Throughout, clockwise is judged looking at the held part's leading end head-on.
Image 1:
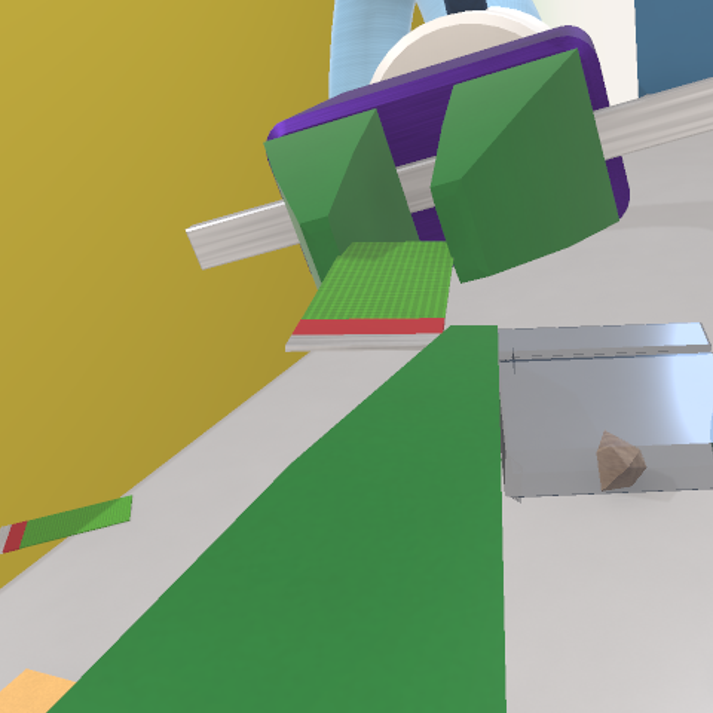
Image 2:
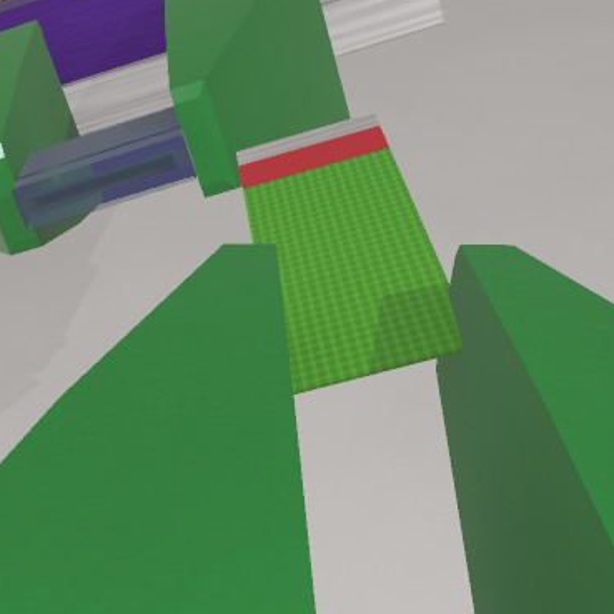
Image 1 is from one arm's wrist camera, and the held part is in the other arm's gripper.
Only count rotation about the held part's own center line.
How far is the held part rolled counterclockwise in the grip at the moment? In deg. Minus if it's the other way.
-16

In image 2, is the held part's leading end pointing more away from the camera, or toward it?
Away
